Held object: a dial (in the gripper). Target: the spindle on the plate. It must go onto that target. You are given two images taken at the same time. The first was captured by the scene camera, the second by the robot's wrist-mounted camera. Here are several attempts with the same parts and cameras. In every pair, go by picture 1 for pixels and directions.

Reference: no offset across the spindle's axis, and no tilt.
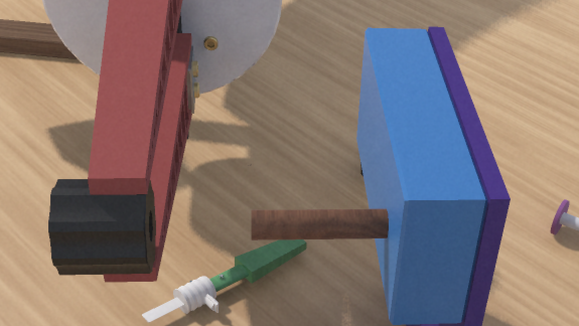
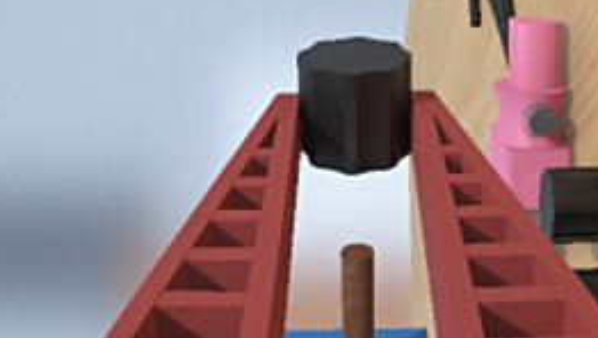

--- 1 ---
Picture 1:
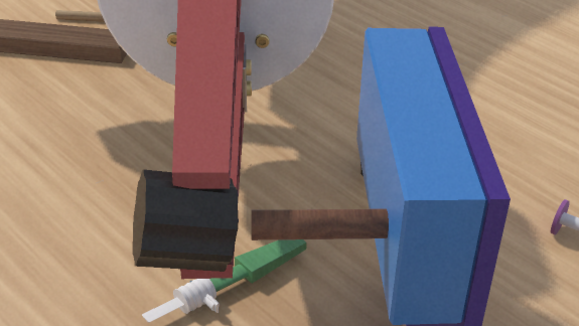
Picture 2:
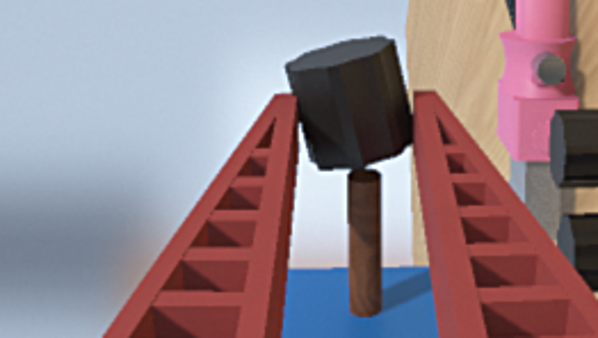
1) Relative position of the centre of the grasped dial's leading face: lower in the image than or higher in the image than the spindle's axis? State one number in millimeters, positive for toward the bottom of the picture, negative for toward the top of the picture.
0
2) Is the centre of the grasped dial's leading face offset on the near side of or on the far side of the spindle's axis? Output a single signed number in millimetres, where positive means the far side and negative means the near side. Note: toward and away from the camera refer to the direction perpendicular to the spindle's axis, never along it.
0
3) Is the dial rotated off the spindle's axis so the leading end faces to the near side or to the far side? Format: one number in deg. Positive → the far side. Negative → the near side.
14
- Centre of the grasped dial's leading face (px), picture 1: (227, 225)
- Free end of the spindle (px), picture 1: (251, 225)

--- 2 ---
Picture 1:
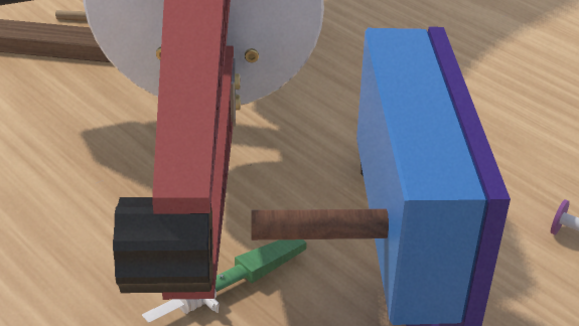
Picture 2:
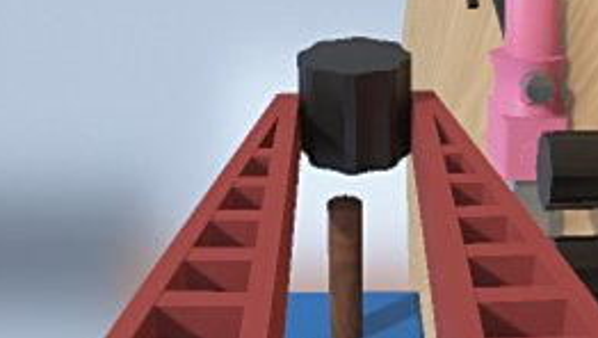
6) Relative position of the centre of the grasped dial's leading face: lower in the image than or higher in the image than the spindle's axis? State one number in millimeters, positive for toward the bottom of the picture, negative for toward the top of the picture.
4
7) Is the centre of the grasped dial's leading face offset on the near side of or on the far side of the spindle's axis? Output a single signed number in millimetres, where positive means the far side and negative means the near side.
-2
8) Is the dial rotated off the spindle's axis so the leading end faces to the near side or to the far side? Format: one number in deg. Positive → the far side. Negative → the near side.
0
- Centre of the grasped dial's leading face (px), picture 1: (211, 244)
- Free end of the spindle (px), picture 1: (251, 225)
